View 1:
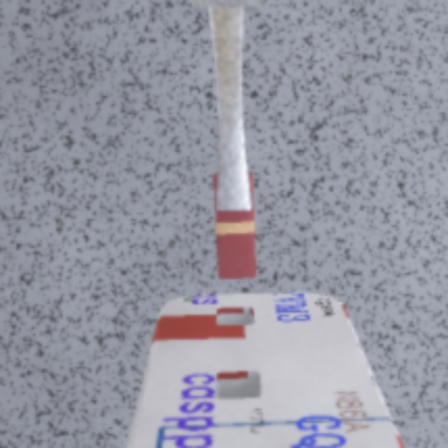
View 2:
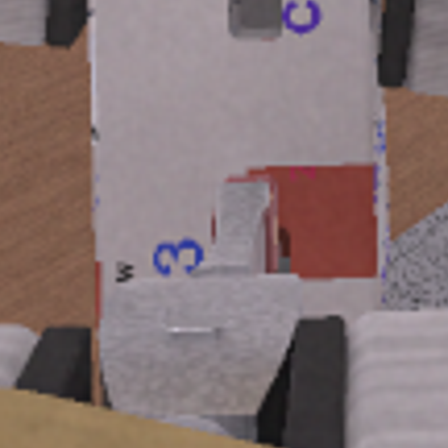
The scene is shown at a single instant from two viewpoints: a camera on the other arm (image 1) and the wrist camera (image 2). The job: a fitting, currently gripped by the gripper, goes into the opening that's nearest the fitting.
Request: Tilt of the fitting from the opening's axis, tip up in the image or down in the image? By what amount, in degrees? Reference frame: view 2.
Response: Up, 2.2°
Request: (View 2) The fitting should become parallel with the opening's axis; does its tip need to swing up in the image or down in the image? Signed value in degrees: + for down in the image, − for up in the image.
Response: 2.2
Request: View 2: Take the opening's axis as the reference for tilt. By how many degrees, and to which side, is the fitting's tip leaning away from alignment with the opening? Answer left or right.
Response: 2.5 degrees, left
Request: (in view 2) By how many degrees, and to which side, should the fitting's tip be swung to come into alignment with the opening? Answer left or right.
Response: 2.5 degrees, right
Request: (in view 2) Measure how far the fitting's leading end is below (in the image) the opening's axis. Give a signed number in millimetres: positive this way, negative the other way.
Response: -5
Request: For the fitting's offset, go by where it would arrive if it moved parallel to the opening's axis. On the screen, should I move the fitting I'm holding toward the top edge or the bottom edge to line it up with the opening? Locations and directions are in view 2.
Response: bottom
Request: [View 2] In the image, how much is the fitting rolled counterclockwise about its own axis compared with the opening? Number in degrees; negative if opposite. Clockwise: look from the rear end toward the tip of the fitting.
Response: 0.0
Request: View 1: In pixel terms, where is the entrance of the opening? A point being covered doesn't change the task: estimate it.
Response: (235, 315)
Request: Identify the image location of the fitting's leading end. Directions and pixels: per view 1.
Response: (237, 272)
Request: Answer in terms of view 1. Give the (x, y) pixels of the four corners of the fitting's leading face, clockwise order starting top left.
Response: (218, 267), (254, 265), (256, 278), (218, 280)
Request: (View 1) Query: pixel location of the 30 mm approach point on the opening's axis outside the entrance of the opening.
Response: (235, 42)
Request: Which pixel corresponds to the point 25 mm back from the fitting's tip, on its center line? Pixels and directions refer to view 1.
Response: (227, 29)
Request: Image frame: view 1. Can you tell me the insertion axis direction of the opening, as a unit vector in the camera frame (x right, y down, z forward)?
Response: [-0.02, 0.99, 0.16]
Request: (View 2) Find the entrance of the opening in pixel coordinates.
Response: (263, 270)
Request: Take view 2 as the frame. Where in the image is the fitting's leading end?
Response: (251, 218)
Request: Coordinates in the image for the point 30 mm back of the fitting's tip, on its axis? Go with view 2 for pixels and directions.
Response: (218, 361)
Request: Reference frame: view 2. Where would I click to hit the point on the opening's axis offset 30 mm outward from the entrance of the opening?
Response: (214, 399)
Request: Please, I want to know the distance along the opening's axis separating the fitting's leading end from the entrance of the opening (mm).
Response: 6 mm
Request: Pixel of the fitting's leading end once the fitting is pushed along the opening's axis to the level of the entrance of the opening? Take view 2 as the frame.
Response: (259, 200)
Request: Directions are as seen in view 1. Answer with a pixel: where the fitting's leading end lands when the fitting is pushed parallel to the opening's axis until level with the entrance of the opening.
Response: (236, 330)
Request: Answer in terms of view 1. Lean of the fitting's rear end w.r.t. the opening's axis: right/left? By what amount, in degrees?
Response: Left, 2.4°
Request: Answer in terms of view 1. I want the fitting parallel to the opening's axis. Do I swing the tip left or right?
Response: Left
